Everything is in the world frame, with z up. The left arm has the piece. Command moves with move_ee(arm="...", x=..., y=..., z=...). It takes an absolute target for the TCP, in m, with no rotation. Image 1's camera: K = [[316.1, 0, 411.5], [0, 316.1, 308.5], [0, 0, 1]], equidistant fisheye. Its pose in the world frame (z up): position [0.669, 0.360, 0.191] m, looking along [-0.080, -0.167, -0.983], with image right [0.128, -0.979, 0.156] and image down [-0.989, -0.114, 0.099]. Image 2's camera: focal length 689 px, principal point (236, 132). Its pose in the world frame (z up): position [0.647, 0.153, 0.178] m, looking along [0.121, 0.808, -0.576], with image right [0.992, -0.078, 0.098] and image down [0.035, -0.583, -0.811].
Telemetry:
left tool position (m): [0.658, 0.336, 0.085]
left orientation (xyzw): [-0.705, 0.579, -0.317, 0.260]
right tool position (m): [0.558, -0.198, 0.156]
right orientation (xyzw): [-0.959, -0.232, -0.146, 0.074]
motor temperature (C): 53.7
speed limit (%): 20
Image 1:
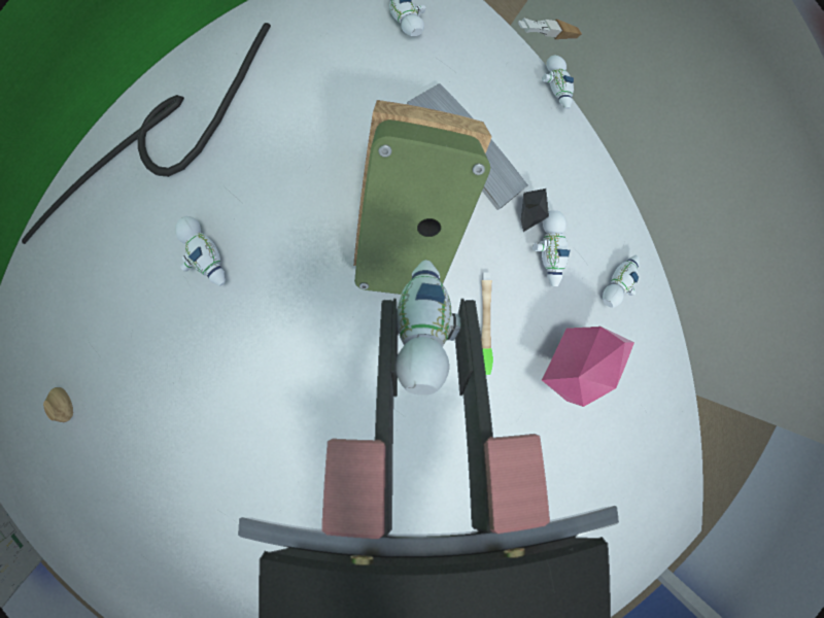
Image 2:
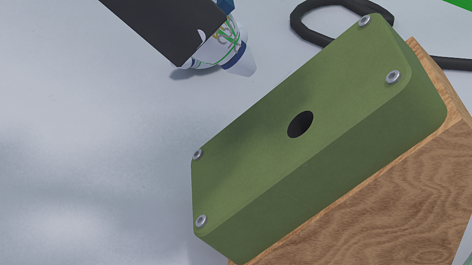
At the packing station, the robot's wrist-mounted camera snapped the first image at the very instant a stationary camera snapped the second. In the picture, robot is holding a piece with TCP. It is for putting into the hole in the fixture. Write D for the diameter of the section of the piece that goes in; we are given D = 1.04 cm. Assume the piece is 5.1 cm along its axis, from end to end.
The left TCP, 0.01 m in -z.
move_ee(arm="left", x=0.658, y=0.336, z=0.075)
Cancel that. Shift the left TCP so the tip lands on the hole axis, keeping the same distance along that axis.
move_ee(arm="left", x=0.657, y=0.333, z=0.084)
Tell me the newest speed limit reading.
20%
